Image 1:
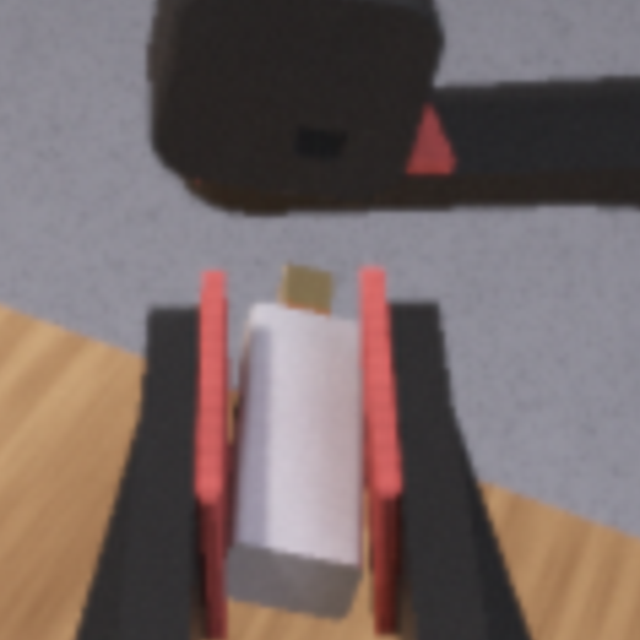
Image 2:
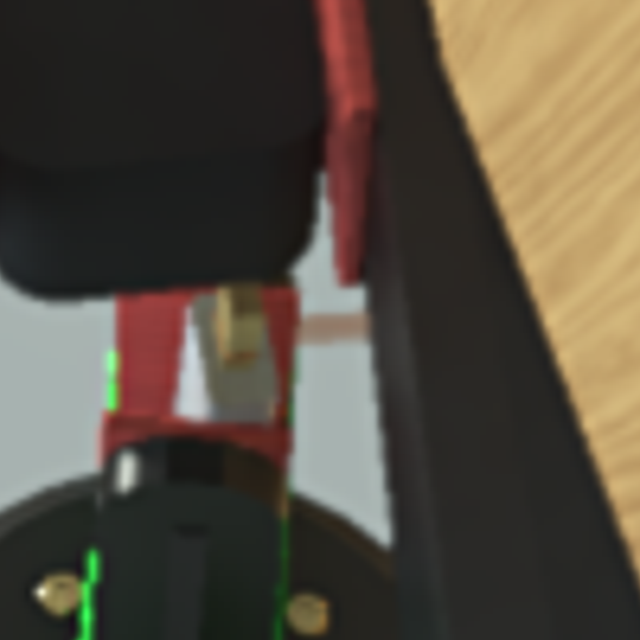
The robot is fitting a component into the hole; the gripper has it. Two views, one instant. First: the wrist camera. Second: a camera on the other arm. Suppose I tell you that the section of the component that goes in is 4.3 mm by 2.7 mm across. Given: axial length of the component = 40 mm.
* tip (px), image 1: [306, 279]
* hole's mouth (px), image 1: [319, 144]
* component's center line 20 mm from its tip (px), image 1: [299, 417]
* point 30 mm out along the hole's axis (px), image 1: [349, 340]
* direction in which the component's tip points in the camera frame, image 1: [0.02, -0.60, 0.80]
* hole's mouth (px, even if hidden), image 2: [214, 184]
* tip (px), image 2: [243, 294]
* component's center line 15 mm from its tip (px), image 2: [228, 378]
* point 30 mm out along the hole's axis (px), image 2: [201, 406]
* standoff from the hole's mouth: 17 mm
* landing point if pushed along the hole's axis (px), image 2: [254, 158]
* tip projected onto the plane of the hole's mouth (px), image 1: [291, 170]
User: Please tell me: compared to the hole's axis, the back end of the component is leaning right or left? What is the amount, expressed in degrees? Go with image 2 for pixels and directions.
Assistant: 3 degrees left
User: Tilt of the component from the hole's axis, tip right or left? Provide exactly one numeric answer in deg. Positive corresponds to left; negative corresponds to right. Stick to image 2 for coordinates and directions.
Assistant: -3
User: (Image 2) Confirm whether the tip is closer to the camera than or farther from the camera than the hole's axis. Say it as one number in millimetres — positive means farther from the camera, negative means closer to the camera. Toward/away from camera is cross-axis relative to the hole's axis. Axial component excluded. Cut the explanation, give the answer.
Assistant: 3
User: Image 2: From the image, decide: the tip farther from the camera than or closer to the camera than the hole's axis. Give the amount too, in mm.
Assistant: 3 mm farther
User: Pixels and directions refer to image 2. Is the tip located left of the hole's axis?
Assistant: no
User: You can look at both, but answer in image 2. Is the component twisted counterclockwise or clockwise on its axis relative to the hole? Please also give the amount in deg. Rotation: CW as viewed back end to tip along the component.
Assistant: Hard to tell from this view: probably between 12 degrees clockwise and 17 degrees counterclockwise. I'd look again from closer, or from another side.
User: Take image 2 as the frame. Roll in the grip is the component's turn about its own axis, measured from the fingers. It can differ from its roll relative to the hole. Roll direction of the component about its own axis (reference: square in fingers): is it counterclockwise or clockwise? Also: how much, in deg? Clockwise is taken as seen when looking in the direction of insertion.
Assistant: Unclear from this view: somewhere between 37 degrees clockwise and 8 degrees clockwise. I'd look again from closer, or from another side.
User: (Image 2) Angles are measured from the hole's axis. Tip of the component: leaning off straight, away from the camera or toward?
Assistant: Toward
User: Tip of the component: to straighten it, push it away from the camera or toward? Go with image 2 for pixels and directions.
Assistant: Away
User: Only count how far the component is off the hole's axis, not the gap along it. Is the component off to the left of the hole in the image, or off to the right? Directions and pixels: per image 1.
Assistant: It's off to the left.
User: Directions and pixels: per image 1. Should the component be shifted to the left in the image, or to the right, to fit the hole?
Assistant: It should be shifted to the right.
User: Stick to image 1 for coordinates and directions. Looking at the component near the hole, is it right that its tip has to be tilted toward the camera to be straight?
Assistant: Yes
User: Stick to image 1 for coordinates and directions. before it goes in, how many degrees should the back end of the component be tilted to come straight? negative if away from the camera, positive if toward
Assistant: -3°
